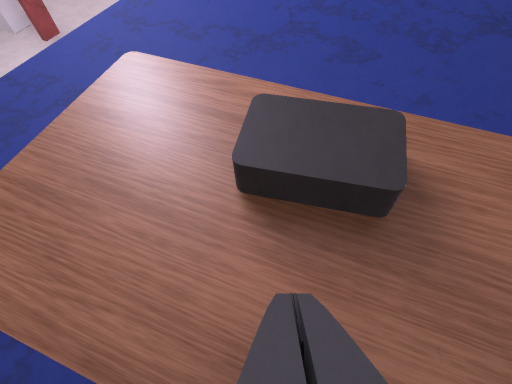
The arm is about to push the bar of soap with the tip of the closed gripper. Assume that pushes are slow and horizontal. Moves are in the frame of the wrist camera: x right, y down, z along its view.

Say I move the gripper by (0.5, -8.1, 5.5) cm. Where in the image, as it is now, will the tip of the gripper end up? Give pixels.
(290, 132)

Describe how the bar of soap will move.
It slides, and turns clockwise by about 35° (seen from above).

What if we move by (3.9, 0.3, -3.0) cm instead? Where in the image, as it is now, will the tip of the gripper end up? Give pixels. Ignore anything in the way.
(426, 344)

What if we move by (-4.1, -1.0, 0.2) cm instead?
(195, 278)

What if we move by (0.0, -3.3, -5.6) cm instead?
(319, 248)
